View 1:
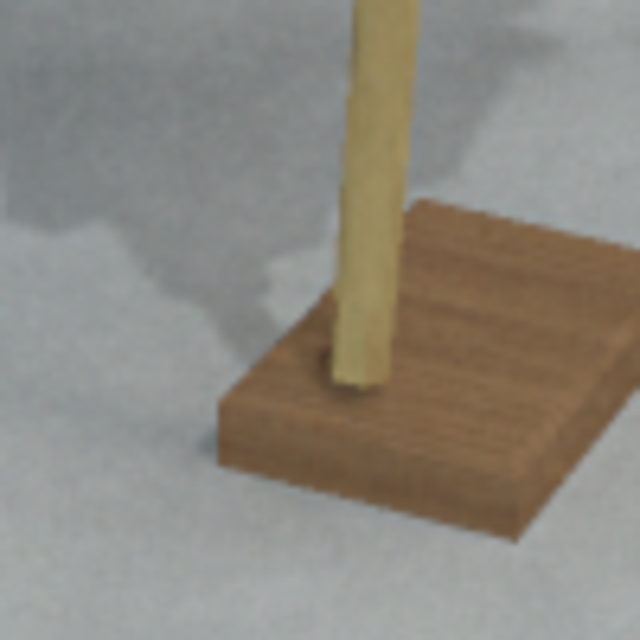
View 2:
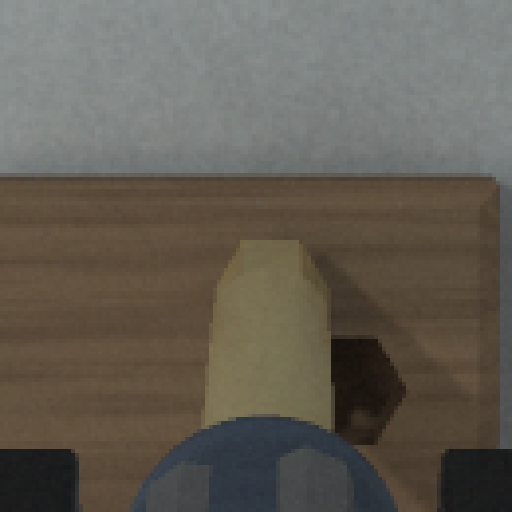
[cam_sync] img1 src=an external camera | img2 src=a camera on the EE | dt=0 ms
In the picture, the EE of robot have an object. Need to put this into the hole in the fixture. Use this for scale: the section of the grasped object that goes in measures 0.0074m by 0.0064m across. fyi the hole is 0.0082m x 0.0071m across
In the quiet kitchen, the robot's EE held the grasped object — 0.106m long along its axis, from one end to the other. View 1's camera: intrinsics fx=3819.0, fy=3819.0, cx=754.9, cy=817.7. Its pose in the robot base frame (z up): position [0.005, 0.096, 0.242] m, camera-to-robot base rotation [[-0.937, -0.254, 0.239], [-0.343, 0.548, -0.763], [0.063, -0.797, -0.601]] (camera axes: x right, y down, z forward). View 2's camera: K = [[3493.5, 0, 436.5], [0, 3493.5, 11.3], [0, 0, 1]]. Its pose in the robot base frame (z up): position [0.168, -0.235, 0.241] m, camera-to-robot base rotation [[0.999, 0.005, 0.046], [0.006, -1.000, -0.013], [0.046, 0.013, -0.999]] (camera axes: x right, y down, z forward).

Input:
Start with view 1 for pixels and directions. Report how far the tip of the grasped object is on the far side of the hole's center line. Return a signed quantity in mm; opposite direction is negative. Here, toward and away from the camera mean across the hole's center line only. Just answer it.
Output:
-8.5
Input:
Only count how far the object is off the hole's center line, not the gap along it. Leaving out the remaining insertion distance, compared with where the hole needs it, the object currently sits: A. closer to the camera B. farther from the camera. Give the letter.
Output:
A
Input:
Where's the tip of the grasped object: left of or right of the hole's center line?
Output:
Right
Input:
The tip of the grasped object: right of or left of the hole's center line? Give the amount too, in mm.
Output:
Right, 1.4 mm
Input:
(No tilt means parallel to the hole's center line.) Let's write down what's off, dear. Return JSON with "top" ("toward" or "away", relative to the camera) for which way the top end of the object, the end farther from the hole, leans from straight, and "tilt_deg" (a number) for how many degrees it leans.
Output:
{"top": "away", "tilt_deg": 7.8}
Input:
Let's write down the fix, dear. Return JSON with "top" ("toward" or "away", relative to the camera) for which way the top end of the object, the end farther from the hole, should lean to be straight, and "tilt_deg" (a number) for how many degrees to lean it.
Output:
{"top": "toward", "tilt_deg": 7.8}
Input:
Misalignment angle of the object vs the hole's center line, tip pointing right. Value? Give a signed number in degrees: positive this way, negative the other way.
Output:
-3.9
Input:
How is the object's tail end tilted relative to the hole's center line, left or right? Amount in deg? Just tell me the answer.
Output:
Right, 3.9°
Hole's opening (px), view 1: (347, 358)
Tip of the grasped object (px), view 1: (359, 377)
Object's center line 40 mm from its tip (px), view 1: (383, 45)
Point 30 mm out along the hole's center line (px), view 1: (346, 130)
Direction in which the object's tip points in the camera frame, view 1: [-0.12, 0.87, 0.48]
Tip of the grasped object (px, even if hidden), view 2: (271, 286)
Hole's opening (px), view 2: (345, 390)
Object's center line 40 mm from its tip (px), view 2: (266, 464)
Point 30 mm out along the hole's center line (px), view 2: (355, 453)
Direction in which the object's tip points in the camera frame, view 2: [-0.04, -0.16, 0.99]
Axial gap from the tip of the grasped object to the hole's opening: 2.5 mm
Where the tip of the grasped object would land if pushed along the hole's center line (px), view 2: (271, 282)
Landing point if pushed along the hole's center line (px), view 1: (359, 396)
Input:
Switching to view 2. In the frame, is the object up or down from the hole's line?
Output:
It's up from the line in the frame.
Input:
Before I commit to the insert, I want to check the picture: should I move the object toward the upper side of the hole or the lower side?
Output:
Move it toward the lower side in the picture.
